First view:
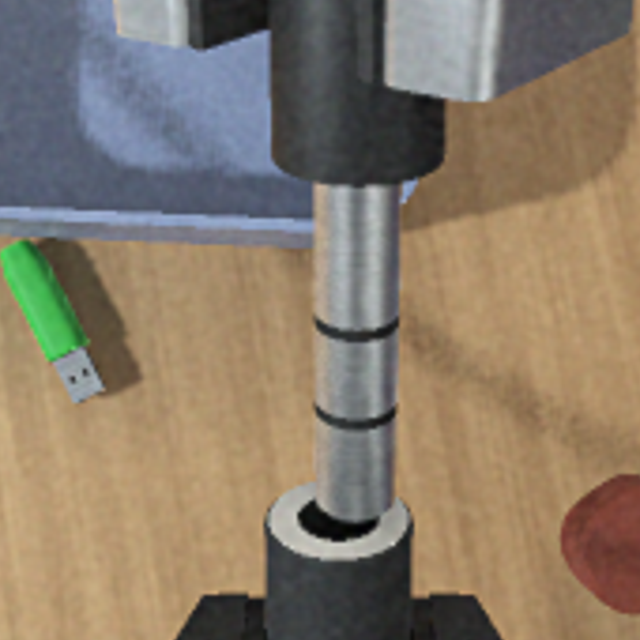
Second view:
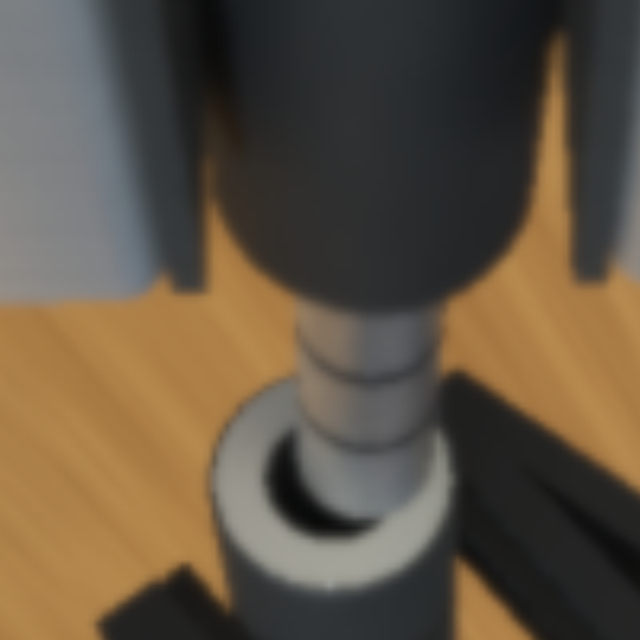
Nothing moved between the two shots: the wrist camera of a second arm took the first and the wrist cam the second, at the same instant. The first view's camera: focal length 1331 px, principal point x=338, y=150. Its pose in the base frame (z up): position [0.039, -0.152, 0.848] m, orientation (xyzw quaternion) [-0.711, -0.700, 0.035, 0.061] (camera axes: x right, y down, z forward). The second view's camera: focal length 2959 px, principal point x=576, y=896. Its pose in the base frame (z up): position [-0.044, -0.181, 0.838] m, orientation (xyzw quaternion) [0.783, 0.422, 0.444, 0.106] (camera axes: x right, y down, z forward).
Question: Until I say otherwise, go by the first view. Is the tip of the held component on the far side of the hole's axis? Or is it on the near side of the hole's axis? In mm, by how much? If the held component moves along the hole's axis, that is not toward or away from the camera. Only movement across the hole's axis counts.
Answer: 1.0 mm to the near side
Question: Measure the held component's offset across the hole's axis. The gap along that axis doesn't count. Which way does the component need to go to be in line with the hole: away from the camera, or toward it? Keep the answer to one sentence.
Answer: It needs to go away from the camera.
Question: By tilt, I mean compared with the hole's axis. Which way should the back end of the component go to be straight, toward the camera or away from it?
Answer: Away from the camera, by 3°.
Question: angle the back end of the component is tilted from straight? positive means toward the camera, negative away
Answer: +3°
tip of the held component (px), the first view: x=355, y=505
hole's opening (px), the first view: x=338, y=517
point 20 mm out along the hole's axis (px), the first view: x=338, y=289
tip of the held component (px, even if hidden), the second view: x=366, y=462
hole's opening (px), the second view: x=332, y=478
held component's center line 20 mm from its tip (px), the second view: x=370, y=279
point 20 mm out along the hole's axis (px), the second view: x=314, y=280
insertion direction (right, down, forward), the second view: [-0.04, 0.27, 0.96]
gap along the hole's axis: 1.8 mm
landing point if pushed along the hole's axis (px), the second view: x=367, y=477
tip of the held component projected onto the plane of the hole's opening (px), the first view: x=355, y=524
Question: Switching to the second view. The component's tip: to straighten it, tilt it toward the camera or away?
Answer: Toward, by 3°.
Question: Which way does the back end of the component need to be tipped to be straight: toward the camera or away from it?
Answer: The back end needs to be tipped away from the camera.
